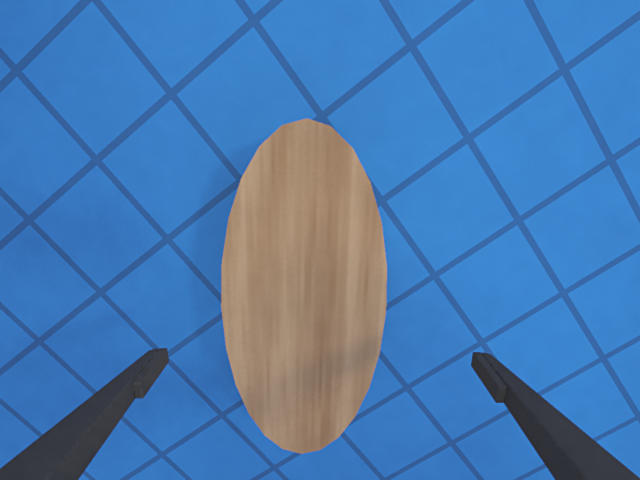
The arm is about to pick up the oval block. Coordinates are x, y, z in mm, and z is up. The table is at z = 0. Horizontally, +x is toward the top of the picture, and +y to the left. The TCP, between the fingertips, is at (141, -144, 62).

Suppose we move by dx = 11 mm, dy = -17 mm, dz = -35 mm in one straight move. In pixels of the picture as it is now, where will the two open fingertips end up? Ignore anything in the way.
(247, 278) and (481, 281)

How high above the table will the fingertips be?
27 mm

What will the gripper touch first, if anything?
The oval block

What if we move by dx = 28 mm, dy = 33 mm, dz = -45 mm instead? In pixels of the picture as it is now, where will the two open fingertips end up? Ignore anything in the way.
(128, 229) and (353, 232)

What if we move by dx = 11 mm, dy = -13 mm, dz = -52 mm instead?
(244, 264) and (454, 267)

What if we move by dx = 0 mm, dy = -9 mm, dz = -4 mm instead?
(203, 347) and (494, 350)

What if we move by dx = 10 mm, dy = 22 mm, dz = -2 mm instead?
(94, 322) and (397, 325)

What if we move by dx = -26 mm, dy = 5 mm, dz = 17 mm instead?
(138, 469) and (468, 474)

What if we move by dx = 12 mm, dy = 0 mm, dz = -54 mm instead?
(217, 259) and (424, 261)
